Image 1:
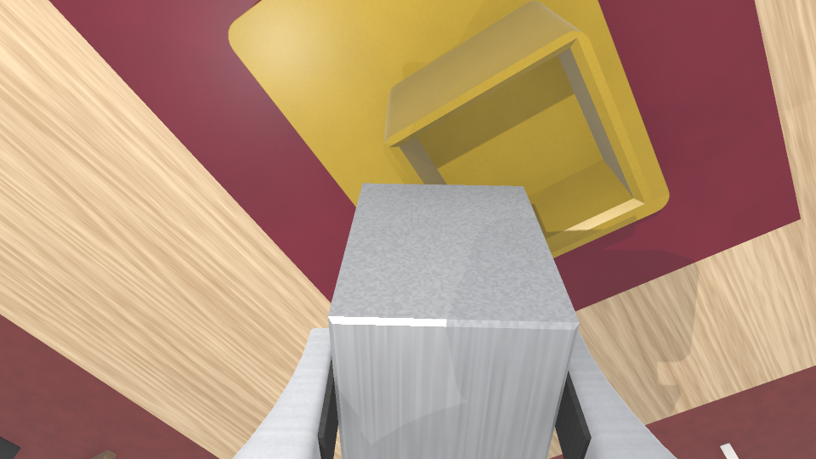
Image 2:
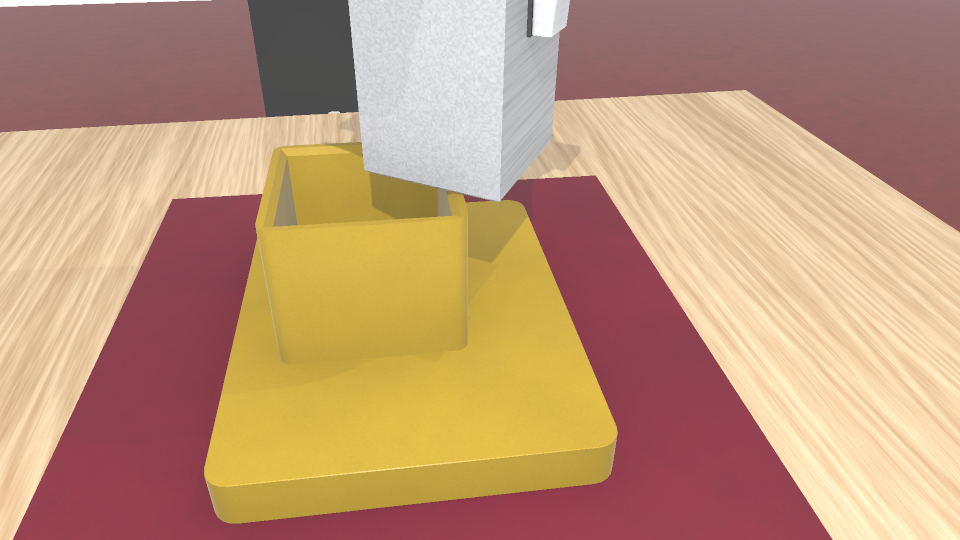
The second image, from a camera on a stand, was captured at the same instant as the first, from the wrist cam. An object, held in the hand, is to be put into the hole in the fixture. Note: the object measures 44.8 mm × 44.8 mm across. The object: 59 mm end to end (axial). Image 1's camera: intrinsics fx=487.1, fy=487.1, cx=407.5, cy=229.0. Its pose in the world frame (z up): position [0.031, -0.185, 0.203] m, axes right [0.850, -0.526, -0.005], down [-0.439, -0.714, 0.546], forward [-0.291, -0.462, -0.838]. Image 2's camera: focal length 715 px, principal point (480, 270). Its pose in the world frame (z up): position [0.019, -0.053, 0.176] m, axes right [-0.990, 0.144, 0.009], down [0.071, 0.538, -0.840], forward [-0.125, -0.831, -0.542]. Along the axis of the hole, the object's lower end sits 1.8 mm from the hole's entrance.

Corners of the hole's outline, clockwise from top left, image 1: (398, 149), (572, 49), (636, 201), (482, 272)

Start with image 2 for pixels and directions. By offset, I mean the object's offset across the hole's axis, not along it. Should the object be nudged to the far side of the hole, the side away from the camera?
No

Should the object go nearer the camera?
Yes
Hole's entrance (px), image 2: (362, 179)
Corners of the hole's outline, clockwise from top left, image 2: (286, 150), (436, 143), (452, 212), (271, 223)

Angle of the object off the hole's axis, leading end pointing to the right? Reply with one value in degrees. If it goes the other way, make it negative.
0.2
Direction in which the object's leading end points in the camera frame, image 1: [0.03, -0.50, 0.86]

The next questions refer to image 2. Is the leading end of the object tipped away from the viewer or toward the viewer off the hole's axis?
Away

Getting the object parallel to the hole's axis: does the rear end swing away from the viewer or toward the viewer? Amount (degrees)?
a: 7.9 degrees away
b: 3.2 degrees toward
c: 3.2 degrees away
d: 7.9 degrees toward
c
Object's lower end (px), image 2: (461, 156)
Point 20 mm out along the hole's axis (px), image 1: (536, 213)
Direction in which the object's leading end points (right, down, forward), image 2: [-0.01, 0.81, 0.59]
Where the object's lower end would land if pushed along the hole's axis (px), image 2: (461, 161)
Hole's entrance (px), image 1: (521, 176)
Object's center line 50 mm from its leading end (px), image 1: (445, 376)
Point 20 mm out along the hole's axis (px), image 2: (357, 116)

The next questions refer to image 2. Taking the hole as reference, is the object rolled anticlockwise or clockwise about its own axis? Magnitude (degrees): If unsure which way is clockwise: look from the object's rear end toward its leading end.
Clockwise, 32.1 degrees

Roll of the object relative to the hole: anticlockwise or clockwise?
Clockwise

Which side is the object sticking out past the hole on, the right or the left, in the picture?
right

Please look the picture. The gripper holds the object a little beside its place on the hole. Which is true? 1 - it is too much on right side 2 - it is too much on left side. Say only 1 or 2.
1
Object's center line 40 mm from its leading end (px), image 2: (461, 30)
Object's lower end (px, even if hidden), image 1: (439, 250)
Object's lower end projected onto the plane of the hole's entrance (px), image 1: (439, 247)
